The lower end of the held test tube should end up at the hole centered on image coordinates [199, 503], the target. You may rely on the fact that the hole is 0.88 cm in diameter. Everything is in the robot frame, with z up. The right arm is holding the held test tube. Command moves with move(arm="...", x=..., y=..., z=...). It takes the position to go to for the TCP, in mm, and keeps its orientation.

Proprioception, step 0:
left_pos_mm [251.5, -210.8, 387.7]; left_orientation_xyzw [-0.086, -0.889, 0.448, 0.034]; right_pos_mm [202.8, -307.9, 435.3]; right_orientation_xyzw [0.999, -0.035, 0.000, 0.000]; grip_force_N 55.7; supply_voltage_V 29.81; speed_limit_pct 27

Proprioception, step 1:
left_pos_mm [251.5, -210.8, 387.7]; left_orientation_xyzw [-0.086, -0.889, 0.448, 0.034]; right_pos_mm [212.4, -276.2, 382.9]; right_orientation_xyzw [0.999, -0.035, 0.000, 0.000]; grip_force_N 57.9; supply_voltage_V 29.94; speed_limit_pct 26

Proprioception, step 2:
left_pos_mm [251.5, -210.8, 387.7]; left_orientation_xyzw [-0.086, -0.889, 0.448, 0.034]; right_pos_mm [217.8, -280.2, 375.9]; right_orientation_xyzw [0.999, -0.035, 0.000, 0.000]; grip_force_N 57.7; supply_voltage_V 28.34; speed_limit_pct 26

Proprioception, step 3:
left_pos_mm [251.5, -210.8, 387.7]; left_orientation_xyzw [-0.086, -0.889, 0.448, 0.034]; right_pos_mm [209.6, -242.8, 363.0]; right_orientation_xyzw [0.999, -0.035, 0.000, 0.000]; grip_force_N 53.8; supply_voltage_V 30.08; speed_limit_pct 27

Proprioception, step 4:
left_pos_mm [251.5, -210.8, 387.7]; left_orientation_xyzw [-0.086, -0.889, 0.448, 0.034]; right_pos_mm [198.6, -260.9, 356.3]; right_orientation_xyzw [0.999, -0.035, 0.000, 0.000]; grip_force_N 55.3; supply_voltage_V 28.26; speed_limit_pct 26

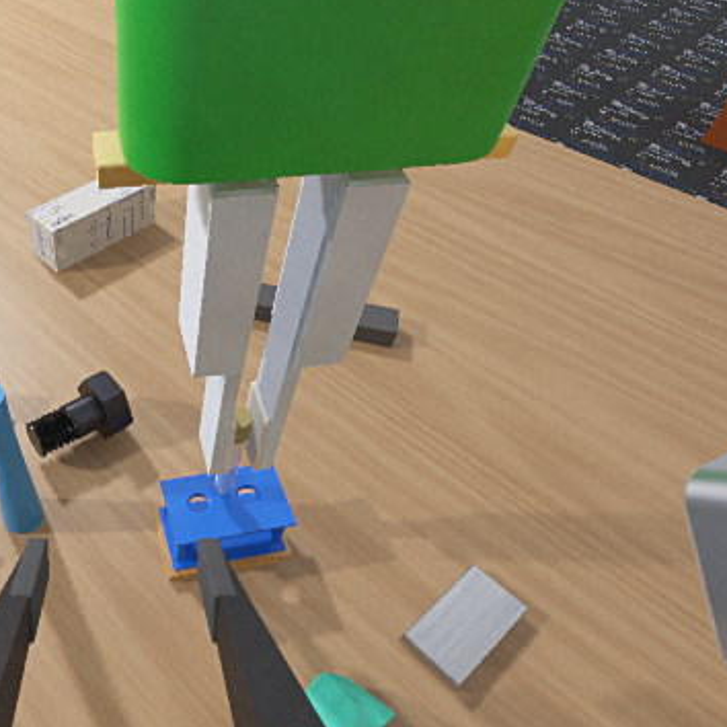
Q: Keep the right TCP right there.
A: move(arm="right", x=198.6, y=-260.9, z=356.3)

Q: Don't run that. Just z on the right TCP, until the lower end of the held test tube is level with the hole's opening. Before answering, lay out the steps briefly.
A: Now at [198.6, -260.9, 356.3]
Move by [0.0, 0.0, -0.1]
x: 198.6 + 0.0 = 198.6
y: -260.9 + 0.0 = -260.9
z: 356.3 - 0.1 = 356.2
Final answer: move(arm="right", x=198.6, y=-260.9, z=356.2)
